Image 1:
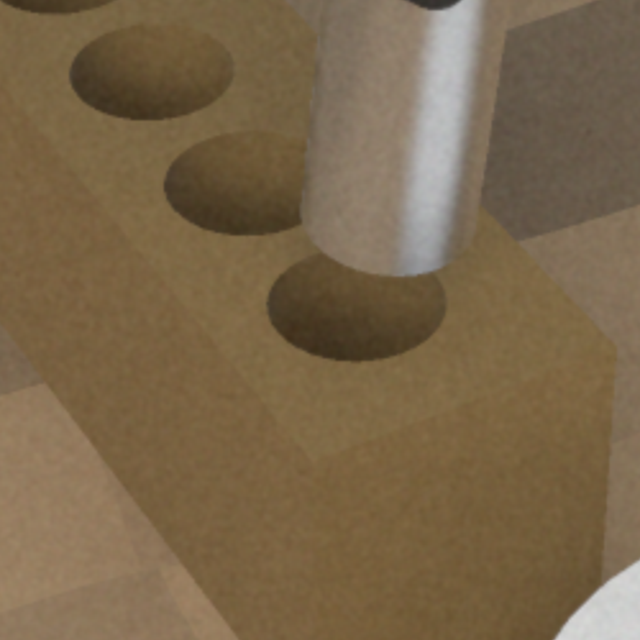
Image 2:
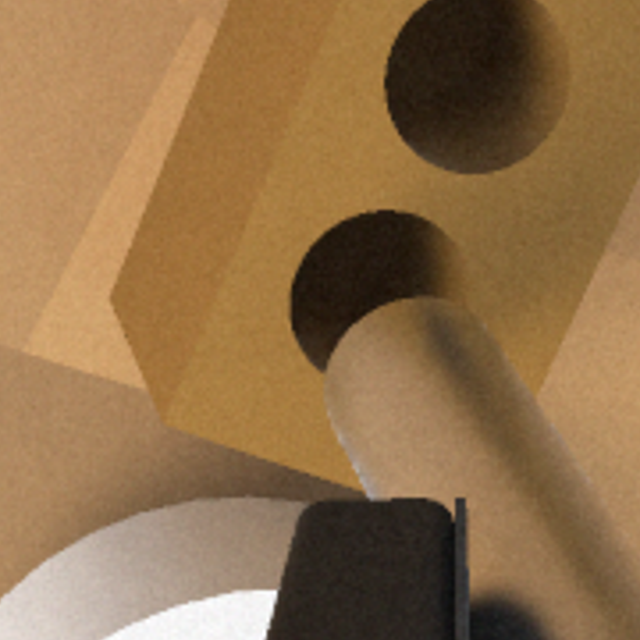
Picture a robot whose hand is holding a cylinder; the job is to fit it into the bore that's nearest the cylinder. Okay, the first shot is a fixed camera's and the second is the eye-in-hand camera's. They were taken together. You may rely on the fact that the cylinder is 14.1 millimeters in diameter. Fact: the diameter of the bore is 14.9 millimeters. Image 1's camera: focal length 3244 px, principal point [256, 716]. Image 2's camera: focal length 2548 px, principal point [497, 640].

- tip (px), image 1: [388, 217]
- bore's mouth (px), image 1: [356, 303]
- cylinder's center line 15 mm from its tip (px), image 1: [407, 66]
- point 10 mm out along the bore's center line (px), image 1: [355, 206]
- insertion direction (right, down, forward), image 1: [0.03, 0.69, 0.72]
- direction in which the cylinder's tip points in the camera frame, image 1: [-0.07, 0.65, 0.75]
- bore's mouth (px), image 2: [381, 301]
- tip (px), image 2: [413, 382]
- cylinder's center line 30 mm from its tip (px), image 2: [526, 575]
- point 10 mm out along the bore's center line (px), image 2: [411, 341]
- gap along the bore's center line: 10 mm
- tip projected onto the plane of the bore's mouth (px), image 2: [383, 339]
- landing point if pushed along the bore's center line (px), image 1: [388, 317]

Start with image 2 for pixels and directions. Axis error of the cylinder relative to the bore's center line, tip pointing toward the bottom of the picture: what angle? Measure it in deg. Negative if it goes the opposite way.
-6

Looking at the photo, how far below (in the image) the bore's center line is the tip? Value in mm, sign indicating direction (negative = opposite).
3

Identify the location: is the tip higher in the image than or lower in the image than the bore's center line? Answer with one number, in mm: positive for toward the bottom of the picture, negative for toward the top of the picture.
3

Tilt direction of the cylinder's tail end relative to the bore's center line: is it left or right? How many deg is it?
right, 1°
